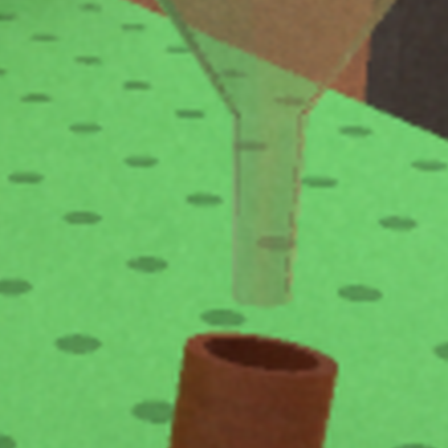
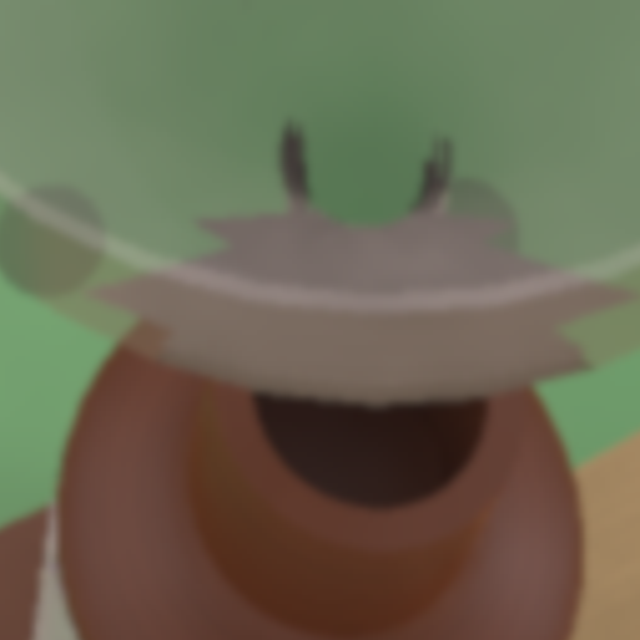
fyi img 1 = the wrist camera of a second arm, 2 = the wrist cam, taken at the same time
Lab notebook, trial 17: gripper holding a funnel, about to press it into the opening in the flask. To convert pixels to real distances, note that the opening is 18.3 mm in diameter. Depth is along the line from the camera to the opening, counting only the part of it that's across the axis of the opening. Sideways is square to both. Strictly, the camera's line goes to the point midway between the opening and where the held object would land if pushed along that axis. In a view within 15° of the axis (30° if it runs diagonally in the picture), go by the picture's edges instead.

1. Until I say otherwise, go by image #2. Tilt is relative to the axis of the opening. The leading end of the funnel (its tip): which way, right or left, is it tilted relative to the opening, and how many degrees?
Right, 8°

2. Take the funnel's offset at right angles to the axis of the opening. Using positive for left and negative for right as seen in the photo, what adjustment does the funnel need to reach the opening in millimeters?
-1.6 mm
